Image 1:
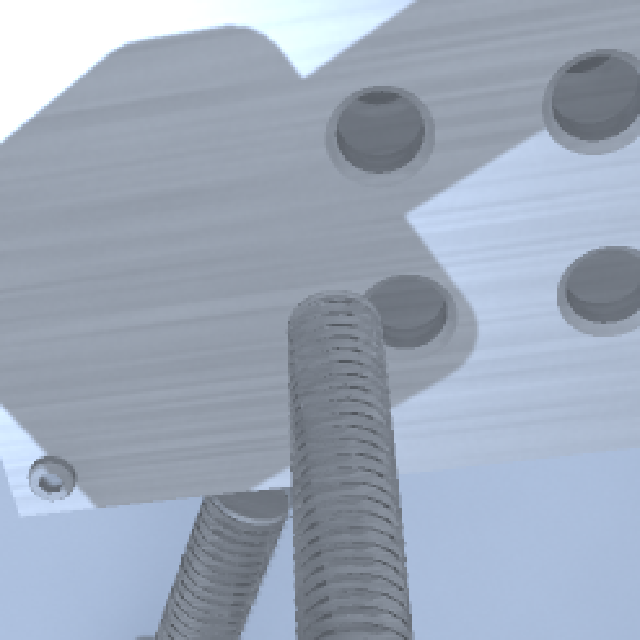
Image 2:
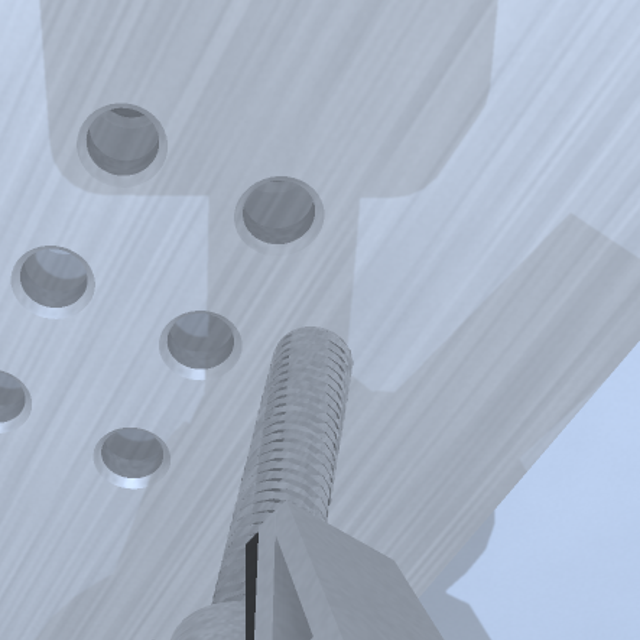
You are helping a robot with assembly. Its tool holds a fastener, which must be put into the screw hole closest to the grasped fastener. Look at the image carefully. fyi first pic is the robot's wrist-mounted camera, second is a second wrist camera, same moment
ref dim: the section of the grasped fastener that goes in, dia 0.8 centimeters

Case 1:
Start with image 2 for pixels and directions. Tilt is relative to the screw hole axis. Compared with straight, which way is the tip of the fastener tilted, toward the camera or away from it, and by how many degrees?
Away from the camera, 3°
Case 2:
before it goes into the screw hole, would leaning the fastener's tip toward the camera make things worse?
no
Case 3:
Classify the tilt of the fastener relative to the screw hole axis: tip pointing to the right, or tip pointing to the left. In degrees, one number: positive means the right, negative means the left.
8
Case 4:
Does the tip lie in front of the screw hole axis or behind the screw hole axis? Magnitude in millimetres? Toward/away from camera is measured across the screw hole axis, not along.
In front, 3.1 mm
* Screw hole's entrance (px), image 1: (380, 137)
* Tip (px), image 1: (334, 325)
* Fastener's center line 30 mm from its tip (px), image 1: (352, 600)
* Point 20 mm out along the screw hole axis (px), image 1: (382, 232)
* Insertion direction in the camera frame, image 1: [0.10, -0.60, 0.79]
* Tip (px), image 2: (312, 358)
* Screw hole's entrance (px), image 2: (279, 216)
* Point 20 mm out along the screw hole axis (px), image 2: (283, 303)
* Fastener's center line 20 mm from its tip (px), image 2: (288, 476)
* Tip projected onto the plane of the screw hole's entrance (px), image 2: (300, 192)
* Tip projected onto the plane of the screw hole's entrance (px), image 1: (338, 137)
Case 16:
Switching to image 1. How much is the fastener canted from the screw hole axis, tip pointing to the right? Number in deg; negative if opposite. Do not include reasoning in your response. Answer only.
-3
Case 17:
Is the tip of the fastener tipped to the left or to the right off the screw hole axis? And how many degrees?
Left, 3°
